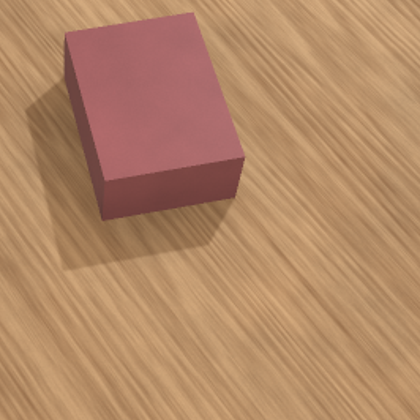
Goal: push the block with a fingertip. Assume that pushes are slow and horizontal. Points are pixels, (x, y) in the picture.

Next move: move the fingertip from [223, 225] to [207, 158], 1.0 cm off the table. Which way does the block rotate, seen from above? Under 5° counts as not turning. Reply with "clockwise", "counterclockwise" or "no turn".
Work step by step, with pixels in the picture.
In the picture, it goes mostly up.
The center of mass is at [148, 114]. Projected to the push's height, it's at [147, 122].
The push's line passes right of the center of mass.
Pushing up, right of the center of mass, turns it counterclockwise.
Answer: counterclockwise
